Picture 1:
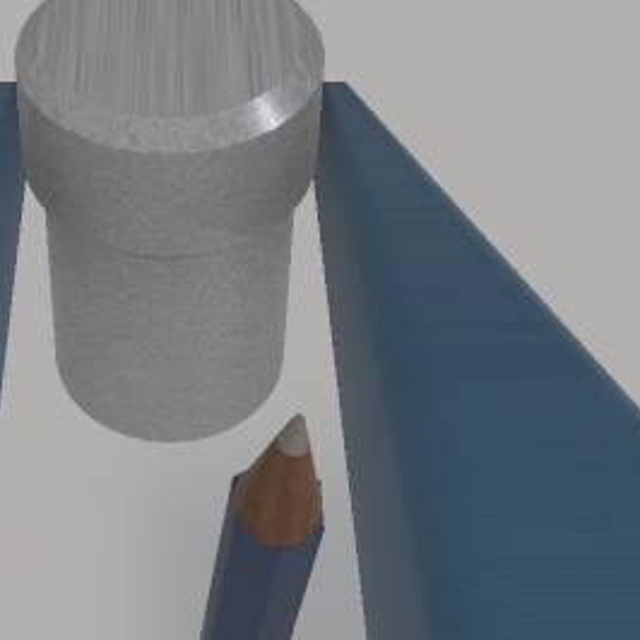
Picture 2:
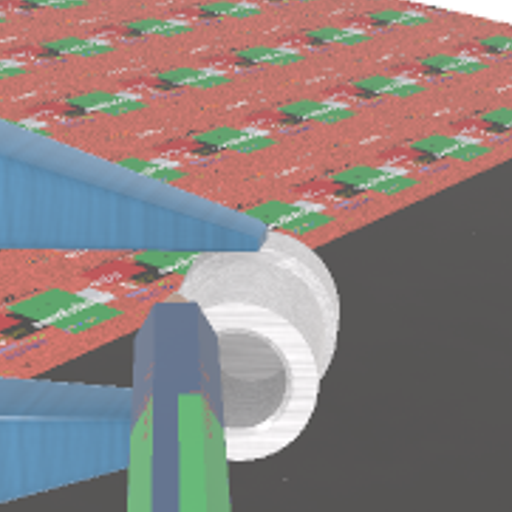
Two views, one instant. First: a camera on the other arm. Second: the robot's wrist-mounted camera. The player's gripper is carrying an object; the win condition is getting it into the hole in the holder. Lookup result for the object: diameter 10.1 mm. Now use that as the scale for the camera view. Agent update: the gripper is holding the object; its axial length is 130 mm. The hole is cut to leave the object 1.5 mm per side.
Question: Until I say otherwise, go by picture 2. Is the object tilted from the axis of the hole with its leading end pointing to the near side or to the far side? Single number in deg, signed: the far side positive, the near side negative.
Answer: -1.2
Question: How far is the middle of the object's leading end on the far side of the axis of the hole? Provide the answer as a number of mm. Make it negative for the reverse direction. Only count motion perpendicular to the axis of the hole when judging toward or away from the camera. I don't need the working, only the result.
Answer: -8.1
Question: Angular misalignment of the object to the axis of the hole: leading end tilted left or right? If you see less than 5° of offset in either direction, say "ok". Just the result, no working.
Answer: left
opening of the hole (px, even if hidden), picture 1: (169, 346)
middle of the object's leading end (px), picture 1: (299, 418)
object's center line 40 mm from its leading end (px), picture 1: (250, 610)
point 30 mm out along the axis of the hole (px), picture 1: (169, 532)
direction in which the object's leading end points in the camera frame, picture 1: [0.07, -0.72, -0.69]
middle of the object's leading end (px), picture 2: (175, 295)
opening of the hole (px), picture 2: (236, 383)
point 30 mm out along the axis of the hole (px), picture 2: (213, 461)
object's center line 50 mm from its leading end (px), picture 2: (177, 451)
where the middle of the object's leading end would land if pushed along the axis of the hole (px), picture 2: (176, 294)
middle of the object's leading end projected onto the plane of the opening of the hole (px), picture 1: (299, 417)
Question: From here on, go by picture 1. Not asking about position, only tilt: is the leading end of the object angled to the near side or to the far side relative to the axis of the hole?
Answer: near side
